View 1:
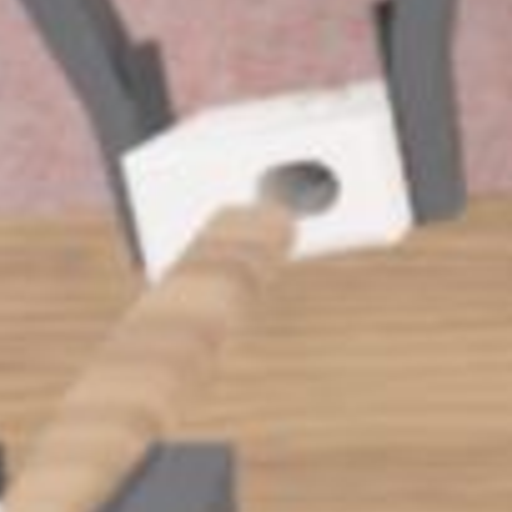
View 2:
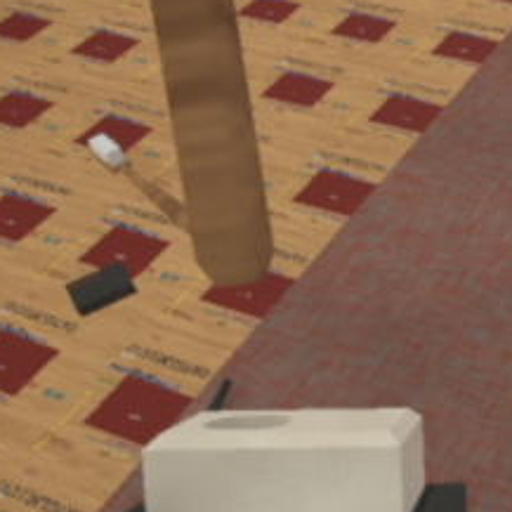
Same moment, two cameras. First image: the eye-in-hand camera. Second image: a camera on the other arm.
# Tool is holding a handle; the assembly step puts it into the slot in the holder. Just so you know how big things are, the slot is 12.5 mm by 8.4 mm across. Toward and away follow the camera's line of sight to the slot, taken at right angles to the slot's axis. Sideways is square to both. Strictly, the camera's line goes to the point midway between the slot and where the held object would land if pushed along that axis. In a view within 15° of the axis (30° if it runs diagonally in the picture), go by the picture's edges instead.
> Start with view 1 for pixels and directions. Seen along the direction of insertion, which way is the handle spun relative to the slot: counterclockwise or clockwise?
It's spun clockwise.
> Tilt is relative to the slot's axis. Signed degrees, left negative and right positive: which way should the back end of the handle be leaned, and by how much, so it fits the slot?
-6°
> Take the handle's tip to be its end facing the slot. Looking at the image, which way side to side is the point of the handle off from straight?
Left
